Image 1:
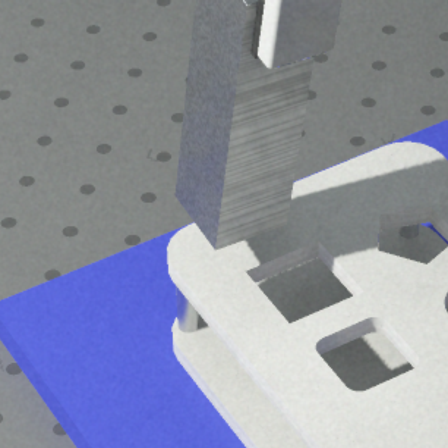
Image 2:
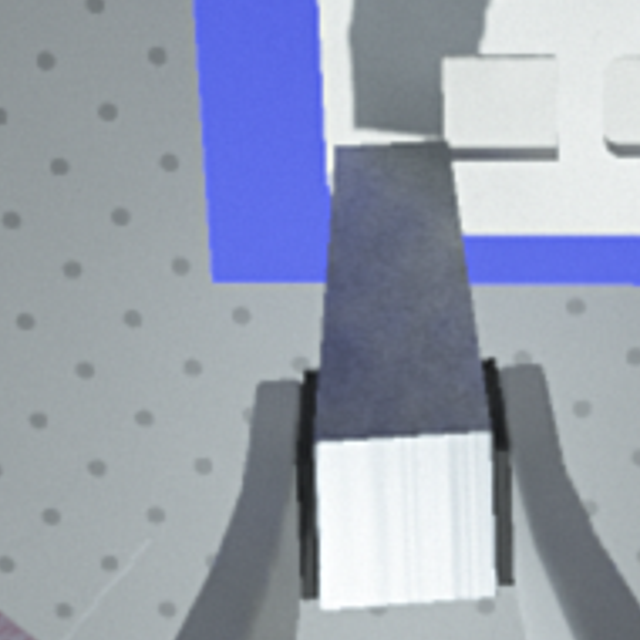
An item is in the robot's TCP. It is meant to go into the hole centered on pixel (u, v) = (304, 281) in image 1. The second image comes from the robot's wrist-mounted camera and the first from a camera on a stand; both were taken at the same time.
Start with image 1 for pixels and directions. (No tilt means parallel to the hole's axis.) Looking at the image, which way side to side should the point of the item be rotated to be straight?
Right
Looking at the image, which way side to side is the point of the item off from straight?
Left
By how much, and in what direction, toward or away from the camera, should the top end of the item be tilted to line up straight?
4° away from the camera
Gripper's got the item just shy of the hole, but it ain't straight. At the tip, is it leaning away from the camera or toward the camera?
Away
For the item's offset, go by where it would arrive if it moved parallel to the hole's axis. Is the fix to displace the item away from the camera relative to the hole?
No
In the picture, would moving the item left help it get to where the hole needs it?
No
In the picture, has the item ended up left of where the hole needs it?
Yes
